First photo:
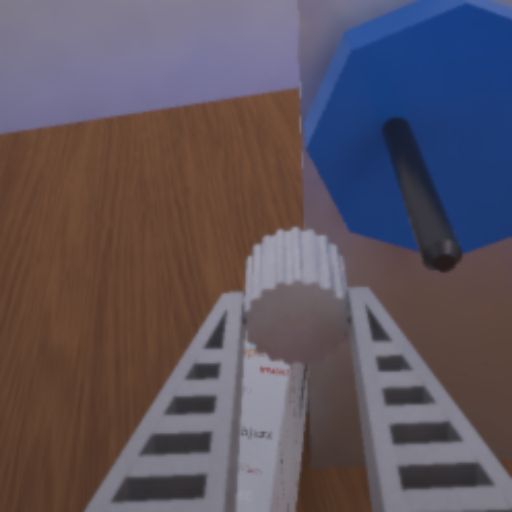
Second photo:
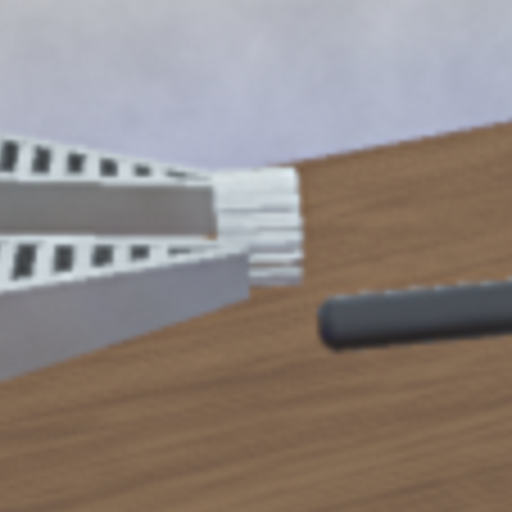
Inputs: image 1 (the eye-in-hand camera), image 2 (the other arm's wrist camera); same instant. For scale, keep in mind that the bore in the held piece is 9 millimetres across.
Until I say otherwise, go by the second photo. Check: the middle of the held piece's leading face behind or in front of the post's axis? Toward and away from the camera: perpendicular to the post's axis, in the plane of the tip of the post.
behind
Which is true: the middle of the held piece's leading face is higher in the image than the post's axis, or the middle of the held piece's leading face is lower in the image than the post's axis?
higher
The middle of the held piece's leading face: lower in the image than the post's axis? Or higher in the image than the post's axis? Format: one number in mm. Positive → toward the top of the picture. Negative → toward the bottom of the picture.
16.4
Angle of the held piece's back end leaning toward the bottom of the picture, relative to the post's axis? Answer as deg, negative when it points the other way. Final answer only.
-2
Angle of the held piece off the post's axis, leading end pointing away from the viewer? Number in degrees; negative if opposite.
1
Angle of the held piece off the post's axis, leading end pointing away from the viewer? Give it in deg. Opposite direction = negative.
1
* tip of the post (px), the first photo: x=444, y=263
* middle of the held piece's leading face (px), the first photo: x=295, y=268
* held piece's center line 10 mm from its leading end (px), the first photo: x=296, y=307
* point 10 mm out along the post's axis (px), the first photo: x=459, y=303
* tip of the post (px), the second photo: x=318, y=326
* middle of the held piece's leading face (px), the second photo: x=296, y=226
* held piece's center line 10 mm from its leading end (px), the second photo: x=238, y=229
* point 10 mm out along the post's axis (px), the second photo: x=252, y=332
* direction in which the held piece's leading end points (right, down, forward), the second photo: [0.99, -0.06, 0.12]
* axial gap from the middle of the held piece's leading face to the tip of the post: 0.5 mm
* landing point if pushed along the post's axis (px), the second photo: x=299, y=225
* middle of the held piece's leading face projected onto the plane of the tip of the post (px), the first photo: x=295, y=266
